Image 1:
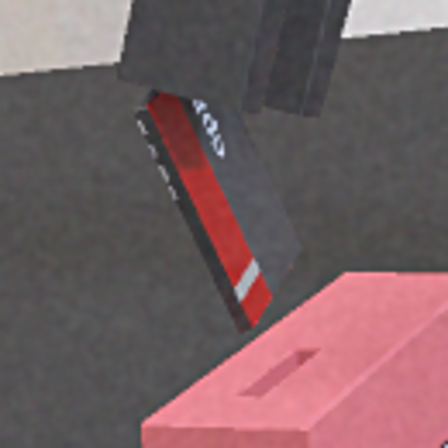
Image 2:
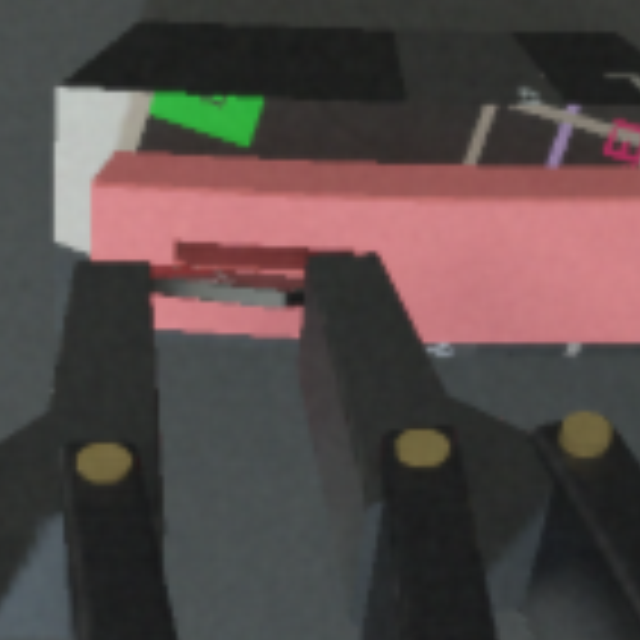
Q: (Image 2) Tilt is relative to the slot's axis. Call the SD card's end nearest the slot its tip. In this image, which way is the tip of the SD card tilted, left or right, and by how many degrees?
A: Right, 15.4 degrees
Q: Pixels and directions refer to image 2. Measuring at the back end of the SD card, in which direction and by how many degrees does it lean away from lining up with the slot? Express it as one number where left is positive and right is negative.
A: +15.4°
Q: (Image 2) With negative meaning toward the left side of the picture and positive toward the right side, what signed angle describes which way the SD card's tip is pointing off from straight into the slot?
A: +15.4°
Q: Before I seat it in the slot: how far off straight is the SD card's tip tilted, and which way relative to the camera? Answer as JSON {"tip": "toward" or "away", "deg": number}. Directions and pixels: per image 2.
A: {"tip": "away", "deg": 14.9}
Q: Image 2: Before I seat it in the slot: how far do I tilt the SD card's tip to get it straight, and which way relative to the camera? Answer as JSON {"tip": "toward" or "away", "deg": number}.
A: {"tip": "toward", "deg": 14.9}
